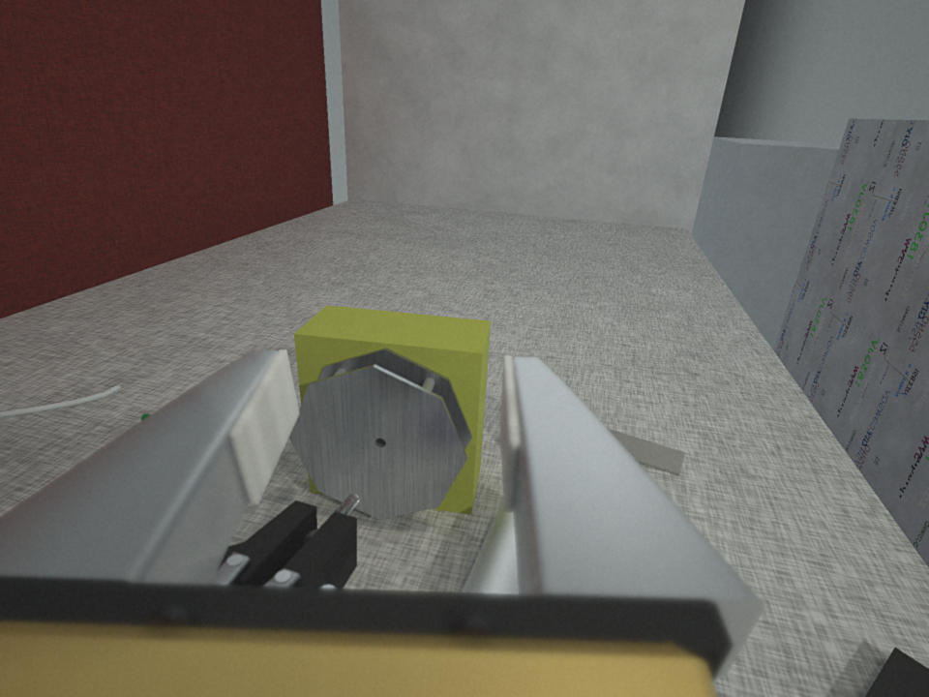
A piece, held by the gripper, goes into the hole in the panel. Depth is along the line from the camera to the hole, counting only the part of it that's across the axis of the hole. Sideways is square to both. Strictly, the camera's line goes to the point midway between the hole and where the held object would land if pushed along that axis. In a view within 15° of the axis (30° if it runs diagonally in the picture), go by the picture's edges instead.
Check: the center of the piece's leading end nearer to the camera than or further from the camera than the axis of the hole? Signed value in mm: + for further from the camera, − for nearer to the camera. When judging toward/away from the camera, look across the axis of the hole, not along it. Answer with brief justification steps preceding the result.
Tip at [354, 498], hole at [380, 442]
Gap along the axis ≈ 40.8 mm
Pushed straight in, it lands at [382, 441]
Its miss has a component of 2.2 px nearer to the camera
Scale that way ≈ 1.67 px/mm
Offset = 2.2 / 1.67 = 1.3 mm
Answer: -1.3
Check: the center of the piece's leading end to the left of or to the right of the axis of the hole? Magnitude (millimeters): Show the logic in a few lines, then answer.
Tip at [354, 498], hole at [380, 442]
Gap along the axis ≈ 40.8 mm
Pushed straight in, it lands at [382, 441]
Its miss has a component of 1.5 px to the right
Scale that way ≈ 2.09 px/mm
Offset = 1.5 / 2.09 = 0.7 mm
Answer: Right, 0.7 mm
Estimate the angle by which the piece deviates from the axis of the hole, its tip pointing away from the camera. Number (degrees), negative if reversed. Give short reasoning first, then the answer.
Tip at [354, 498]
10 mm back along its center line: [341, 512]
If it were straight, that would be at [345, 515]
The difference has a component of 0.4 px nearer to the camera
At about 1.87 px/mm, that's 0.4 / 1.87 = 0.2 mm
Its rear end leans asin(0.2 / 10) = 1° that way, so its tip points further from the camera
Answer: 1
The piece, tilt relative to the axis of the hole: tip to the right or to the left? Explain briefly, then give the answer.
Tip at [354, 498]
10 mm back along its center line: [341, 512]
If it were straight, that would be at [345, 515]
The difference has a component of 5.2 px to the left
At about 2.56 px/mm, that's 5.2 / 2.56 = 2.0 mm
Its rear end leans asin(2.0 / 10) = 12° that way, so its tip points to the right
Answer: Right
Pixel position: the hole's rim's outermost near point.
[382, 438]
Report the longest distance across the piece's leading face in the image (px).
12 px
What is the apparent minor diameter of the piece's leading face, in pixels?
9 px
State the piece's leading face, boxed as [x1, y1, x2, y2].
[349, 493, 359, 503]
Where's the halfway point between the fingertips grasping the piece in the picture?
[325, 533]
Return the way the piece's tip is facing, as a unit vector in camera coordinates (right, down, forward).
[0.31, -0.30, 0.90]
